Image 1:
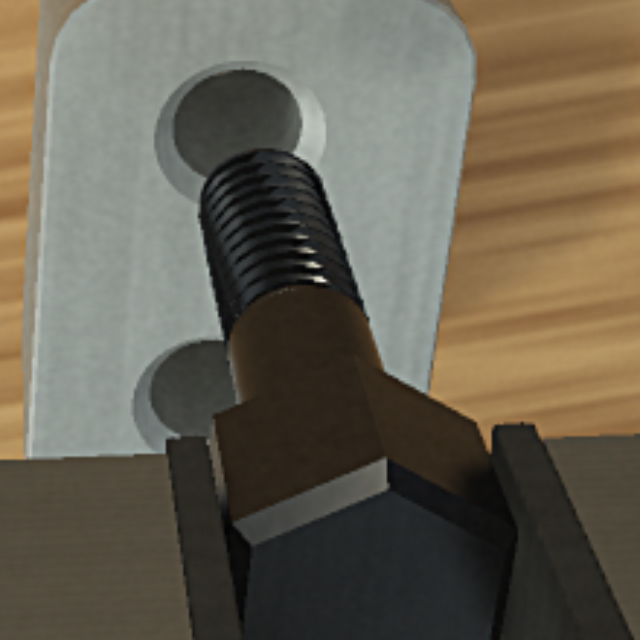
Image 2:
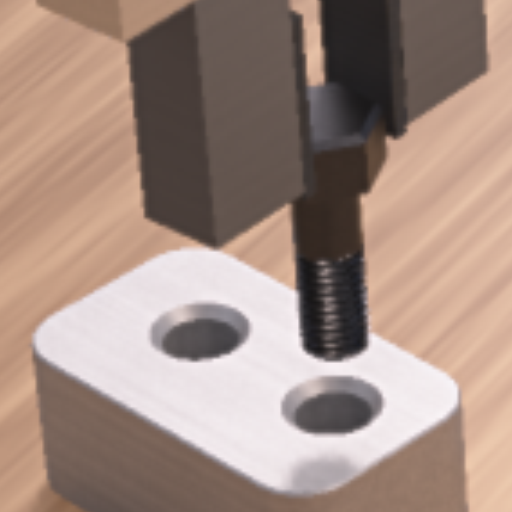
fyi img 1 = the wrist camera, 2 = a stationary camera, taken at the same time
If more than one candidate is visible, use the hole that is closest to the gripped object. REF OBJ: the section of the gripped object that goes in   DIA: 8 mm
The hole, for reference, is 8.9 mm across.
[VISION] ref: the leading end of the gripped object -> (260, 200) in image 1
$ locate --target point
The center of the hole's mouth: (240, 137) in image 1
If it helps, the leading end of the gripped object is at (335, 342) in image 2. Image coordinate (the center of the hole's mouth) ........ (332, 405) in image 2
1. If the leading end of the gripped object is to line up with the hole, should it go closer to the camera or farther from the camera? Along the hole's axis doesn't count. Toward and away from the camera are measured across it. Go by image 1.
farther
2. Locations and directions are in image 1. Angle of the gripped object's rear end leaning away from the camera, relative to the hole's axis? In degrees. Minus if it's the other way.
0.0
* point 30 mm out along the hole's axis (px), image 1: (325, 456)
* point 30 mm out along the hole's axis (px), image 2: (316, 188)
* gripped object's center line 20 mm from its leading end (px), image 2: (325, 196)
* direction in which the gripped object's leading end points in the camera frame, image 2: [-0.05, 0.80, 0.59]
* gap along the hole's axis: 9.3 mm
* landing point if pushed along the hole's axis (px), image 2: (340, 408)
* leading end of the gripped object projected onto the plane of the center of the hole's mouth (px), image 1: (239, 122)
